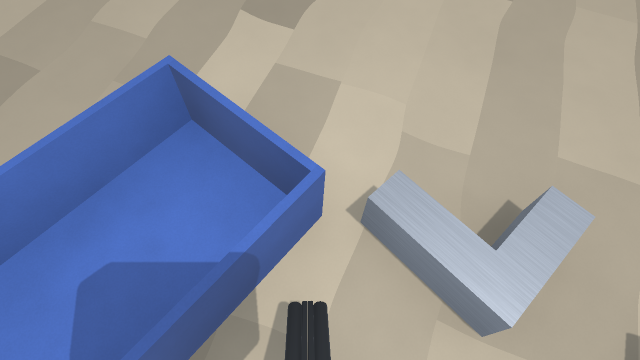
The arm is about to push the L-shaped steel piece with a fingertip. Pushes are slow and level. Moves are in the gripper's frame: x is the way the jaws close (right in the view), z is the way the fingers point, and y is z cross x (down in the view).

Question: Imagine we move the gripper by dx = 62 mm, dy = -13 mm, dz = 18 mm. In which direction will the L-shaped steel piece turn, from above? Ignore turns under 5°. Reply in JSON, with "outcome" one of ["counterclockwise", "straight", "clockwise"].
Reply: {"outcome": "straight"}

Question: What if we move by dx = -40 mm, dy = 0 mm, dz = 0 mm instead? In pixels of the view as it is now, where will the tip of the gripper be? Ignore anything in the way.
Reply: (207, 318)

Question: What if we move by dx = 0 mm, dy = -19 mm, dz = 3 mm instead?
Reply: (307, 273)

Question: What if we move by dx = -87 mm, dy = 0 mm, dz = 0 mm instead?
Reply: (84, 320)
